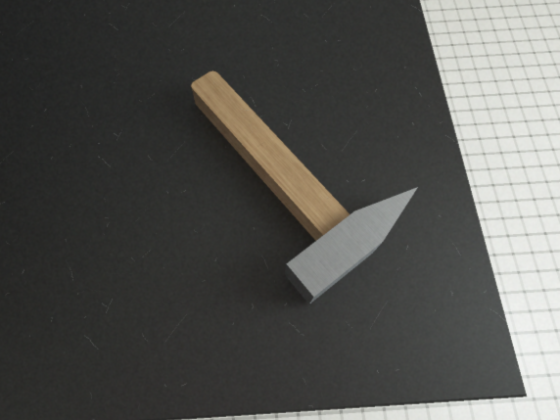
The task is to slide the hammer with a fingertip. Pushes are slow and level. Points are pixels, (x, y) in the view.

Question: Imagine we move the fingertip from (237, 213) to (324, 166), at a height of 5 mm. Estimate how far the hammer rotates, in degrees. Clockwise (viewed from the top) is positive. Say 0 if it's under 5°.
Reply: 39
